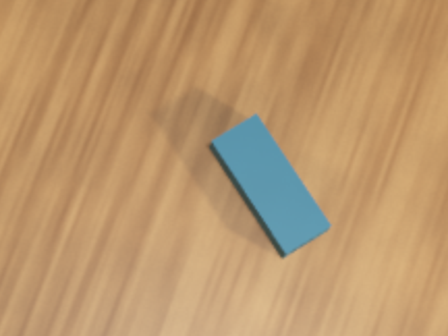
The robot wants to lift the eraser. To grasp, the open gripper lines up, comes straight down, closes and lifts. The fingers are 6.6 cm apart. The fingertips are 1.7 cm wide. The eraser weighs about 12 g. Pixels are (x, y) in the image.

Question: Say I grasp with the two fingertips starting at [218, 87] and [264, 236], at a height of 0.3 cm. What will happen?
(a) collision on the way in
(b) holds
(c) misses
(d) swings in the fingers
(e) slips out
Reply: a
